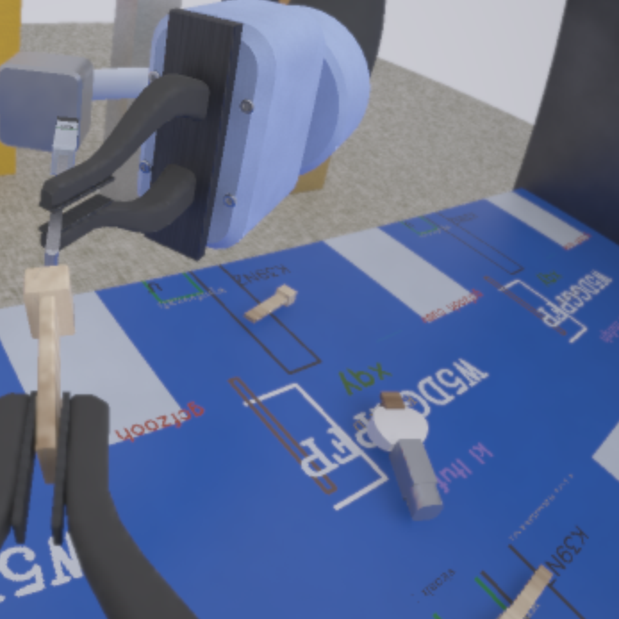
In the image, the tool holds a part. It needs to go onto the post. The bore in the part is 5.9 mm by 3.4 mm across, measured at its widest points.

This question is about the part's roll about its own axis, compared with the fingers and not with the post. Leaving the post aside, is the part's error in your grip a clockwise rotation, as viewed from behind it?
No
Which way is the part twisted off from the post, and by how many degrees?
Counterclockwise, 12°
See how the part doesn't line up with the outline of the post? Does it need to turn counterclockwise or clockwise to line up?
clockwise
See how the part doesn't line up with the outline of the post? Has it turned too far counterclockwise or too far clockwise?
counterclockwise
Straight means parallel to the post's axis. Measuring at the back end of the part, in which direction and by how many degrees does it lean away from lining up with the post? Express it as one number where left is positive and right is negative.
-3°
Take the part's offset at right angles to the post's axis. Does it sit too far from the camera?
No.
